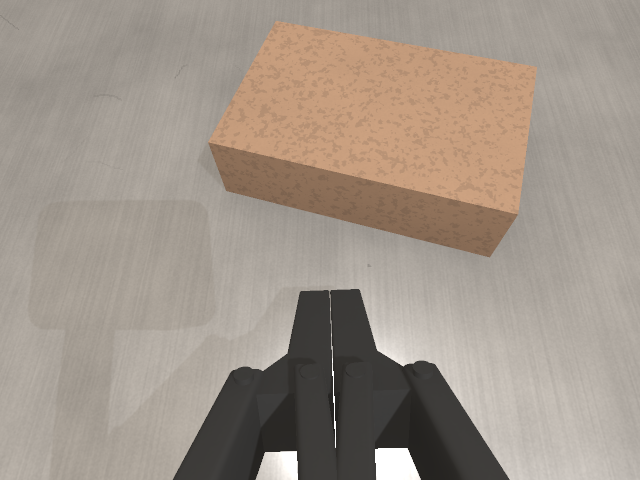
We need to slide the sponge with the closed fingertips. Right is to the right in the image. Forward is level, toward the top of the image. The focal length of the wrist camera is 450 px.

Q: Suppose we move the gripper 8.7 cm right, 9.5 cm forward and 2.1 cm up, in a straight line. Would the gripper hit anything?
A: Yes
